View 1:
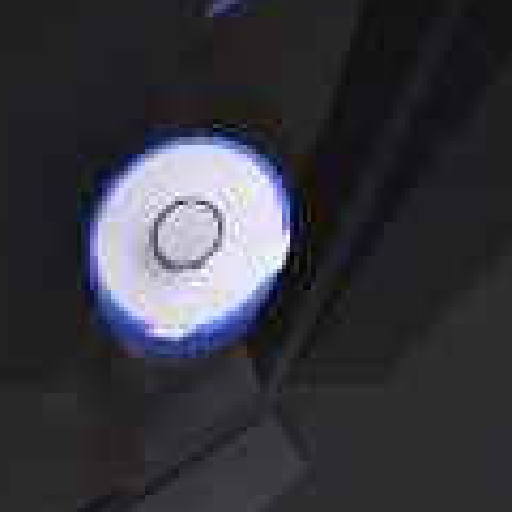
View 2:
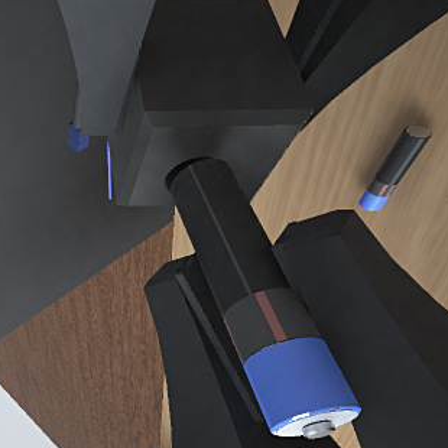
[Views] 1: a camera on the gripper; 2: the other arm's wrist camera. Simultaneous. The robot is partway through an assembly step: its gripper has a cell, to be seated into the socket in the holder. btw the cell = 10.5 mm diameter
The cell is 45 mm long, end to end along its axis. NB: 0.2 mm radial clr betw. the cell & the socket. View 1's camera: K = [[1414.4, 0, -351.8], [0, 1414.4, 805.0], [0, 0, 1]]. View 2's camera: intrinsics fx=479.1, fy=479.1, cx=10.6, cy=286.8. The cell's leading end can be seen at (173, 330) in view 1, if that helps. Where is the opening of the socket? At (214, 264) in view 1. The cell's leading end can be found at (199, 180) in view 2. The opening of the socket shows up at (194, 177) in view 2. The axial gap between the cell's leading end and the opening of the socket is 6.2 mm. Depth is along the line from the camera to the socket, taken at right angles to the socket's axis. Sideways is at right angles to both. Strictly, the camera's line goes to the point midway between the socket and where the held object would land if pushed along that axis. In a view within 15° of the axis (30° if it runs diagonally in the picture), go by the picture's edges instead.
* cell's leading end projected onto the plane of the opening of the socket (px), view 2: (192, 153)
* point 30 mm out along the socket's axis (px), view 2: (228, 318)
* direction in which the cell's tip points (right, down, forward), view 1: [0.33, -0.20, 0.92]

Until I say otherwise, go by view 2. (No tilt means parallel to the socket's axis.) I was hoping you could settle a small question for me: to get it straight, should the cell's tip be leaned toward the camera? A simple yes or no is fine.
Yes

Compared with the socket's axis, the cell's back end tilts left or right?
right

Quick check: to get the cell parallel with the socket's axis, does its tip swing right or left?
right
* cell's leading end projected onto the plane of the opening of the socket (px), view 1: (161, 336)
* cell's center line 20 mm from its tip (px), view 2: (242, 271)
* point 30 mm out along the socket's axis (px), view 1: (305, 201)

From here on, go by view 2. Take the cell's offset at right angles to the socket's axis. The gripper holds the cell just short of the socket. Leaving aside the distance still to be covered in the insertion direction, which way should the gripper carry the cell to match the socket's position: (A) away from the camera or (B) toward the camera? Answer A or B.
A
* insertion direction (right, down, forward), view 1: [0.18, -0.23, 0.96]

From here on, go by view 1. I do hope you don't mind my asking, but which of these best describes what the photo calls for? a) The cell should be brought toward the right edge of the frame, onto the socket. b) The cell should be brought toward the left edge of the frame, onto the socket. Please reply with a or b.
a

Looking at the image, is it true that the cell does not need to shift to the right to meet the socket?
No
